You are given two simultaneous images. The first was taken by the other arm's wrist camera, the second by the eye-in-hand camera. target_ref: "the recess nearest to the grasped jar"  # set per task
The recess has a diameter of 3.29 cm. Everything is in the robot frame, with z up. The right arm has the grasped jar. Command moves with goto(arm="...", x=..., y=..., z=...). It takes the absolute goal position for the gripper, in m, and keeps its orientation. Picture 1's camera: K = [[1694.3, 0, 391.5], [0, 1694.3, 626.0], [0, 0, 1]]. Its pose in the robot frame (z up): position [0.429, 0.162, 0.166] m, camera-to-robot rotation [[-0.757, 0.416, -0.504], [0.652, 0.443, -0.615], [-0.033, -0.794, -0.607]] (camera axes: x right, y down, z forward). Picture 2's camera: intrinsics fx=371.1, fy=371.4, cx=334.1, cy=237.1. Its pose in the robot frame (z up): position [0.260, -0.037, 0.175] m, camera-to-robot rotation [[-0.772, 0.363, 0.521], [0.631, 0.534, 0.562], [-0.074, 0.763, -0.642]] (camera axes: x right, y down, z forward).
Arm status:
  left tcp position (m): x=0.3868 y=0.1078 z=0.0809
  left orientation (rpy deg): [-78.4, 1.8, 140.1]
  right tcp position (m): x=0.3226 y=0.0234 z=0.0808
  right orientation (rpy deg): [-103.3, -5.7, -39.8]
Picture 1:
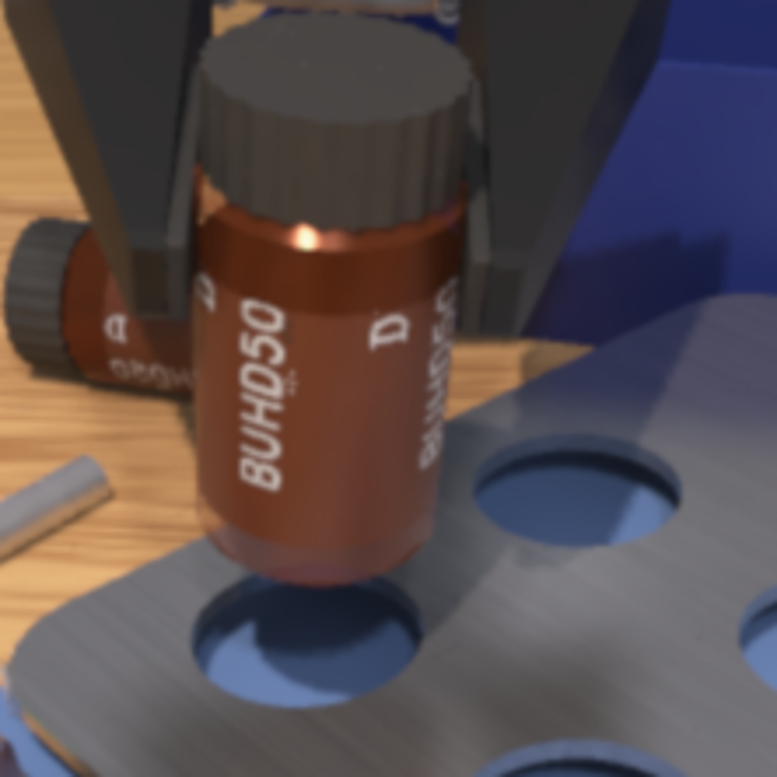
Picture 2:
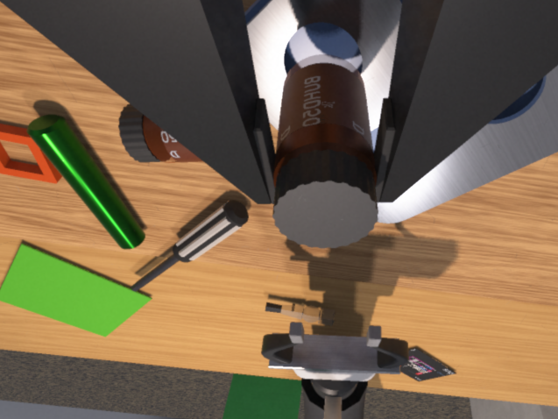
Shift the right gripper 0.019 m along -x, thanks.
goto(arm="right", x=0.3036, y=0.0234, z=0.0808)
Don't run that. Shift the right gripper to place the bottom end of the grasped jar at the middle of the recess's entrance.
goto(arm="right", x=0.3237, y=0.0211, z=0.0614)
